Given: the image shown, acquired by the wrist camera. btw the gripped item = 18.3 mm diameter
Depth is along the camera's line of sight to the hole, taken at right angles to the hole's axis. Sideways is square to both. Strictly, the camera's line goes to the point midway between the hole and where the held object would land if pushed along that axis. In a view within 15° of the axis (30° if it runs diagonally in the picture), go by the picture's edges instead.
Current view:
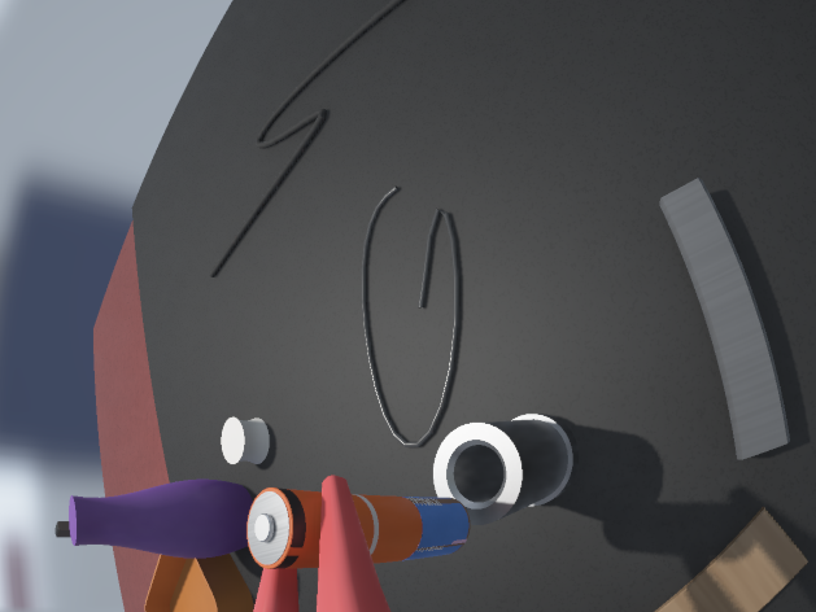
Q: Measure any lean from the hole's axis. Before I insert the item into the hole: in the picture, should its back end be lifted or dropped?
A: Dropped
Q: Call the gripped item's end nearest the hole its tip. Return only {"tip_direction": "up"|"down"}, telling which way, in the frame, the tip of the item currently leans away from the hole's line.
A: {"tip_direction": "down"}
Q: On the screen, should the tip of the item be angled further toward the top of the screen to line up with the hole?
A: Yes
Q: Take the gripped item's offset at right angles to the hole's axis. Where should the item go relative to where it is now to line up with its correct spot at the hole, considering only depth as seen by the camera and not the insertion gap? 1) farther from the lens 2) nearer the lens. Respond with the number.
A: 2
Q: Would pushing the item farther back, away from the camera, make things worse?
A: Yes
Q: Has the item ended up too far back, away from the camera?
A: Yes
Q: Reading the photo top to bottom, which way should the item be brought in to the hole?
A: Toward the top
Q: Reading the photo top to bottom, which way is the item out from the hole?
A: Toward the bottom
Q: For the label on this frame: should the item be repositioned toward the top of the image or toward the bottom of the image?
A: Top
